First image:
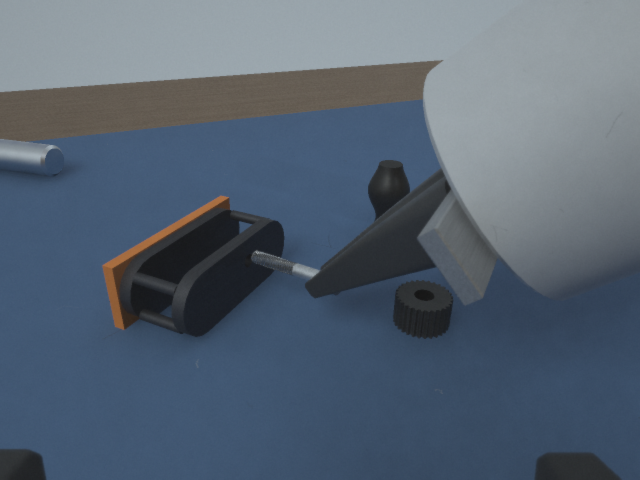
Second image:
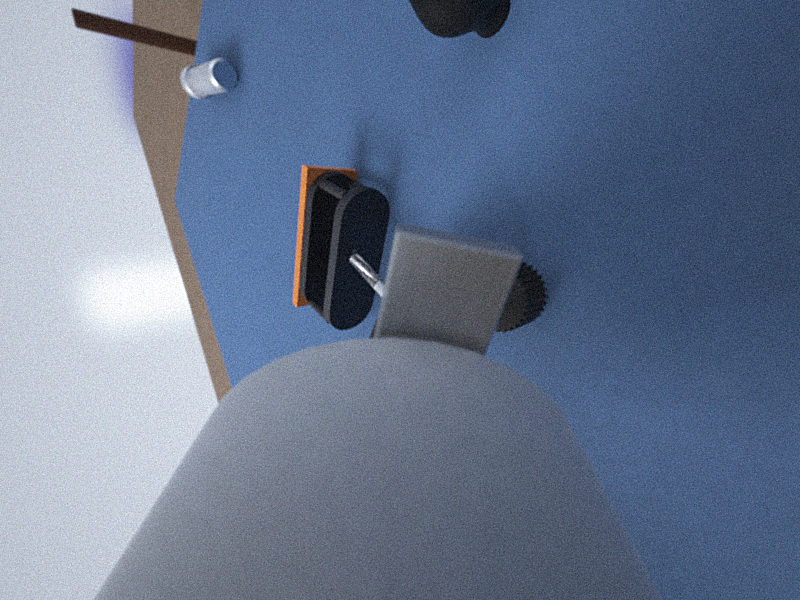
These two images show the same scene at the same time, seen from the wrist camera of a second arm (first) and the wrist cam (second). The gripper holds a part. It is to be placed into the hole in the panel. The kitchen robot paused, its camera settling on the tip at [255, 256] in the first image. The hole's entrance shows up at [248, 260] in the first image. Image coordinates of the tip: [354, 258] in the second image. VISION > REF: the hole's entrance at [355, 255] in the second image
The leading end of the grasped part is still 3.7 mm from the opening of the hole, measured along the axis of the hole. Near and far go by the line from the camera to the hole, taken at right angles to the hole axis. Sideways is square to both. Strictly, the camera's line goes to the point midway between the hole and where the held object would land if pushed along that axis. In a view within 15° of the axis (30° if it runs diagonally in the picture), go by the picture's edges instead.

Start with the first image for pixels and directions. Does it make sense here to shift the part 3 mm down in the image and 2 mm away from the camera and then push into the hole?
Not yet. Swing the part's tail end 2° up in the image and 8° away from the camera, pivoting on its tip. Then make that move, and push it straight in.
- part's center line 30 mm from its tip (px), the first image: [308, 273]
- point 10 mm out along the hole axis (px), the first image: [267, 265]
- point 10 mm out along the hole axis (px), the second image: [366, 263]
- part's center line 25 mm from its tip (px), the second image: [381, 287]
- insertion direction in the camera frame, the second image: [-0.64, -0.48, 0.60]
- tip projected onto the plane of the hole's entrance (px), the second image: [350, 255]
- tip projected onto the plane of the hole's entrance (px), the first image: [248, 254]

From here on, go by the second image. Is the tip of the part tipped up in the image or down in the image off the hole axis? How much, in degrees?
up, 8°

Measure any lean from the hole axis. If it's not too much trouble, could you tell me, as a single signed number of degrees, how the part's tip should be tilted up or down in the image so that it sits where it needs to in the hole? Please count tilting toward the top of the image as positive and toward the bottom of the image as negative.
-8°
